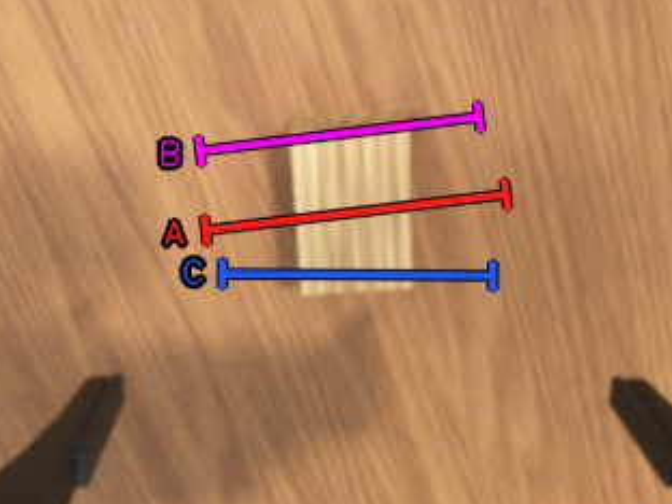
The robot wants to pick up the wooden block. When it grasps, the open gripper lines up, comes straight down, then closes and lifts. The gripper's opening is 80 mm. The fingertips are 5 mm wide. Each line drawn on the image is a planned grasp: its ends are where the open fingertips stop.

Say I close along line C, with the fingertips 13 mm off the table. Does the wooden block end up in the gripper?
Yes.
